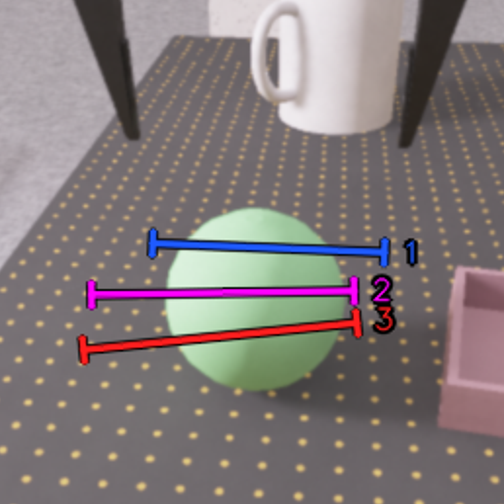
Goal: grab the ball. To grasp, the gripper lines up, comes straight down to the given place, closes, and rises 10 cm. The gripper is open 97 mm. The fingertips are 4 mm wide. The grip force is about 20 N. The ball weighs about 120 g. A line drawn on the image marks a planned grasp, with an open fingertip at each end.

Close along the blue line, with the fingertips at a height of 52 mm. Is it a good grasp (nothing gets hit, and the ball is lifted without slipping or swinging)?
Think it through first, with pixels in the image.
Open fingertips: [152, 243] and [384, 252]
Way in: clear.
The fingers overlap it by 17 mm from their tips.
They meet a corner or a slope.
That's too steep for friction to hold.
Answer: No
